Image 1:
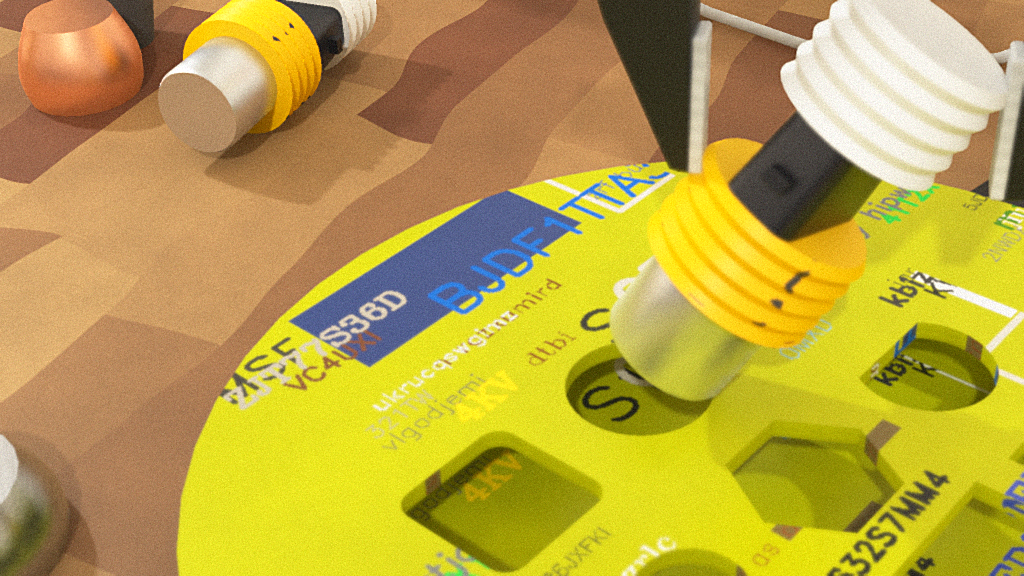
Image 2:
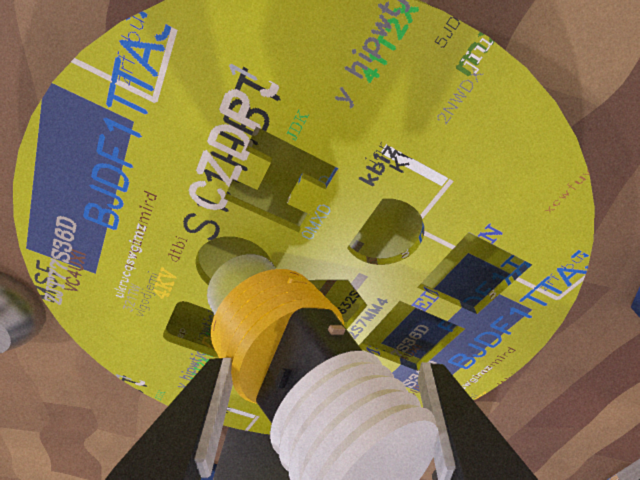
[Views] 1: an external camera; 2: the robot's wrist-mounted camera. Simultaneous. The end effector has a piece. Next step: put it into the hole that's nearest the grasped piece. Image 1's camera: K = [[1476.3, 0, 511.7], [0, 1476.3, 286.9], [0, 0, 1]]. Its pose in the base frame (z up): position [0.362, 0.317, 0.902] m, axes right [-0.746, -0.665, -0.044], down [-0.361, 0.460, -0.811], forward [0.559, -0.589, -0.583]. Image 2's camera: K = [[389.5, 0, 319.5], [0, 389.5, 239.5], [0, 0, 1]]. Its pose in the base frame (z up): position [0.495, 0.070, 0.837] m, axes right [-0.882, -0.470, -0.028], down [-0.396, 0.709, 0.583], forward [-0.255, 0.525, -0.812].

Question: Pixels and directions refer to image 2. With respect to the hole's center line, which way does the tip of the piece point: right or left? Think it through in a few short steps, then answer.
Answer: Tip at (242, 285)
50 mm back along its center line: (326, 399)
If it were straight, that would be at (197, 446)
The difference has a component of 109.2 px right
At about 4.59 px/mm, that's 109.2 / 4.59 = 23.8 mm
Its back end leans asin(23.8 / 50) = 28° that way, so its tip points left
Answer: Left

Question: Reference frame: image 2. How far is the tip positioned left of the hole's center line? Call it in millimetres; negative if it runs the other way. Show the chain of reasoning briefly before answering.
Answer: Tip at (242, 285), hole at (234, 268)
Gap along the axis ≈ 8.4 mm
Pushed straight in, it lands at (247, 268)
Its miss has a component of 12.1 px right
Scale that way ≈ 3.04 px/mm
Offset = 12.1 / 3.04 = 4.0 mm
Answer: -4.0

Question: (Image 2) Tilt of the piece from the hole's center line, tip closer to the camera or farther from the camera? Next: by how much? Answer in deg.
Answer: 18 degrees farther

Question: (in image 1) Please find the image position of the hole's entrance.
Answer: (639, 386)

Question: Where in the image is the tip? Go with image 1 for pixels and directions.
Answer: (663, 351)

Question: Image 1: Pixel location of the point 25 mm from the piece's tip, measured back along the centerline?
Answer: (751, 249)

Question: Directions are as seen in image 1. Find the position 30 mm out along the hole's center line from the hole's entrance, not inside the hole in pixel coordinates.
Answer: (640, 243)

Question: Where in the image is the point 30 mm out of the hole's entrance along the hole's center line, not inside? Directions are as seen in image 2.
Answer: (212, 339)

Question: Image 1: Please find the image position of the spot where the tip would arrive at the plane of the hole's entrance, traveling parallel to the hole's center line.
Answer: (662, 389)
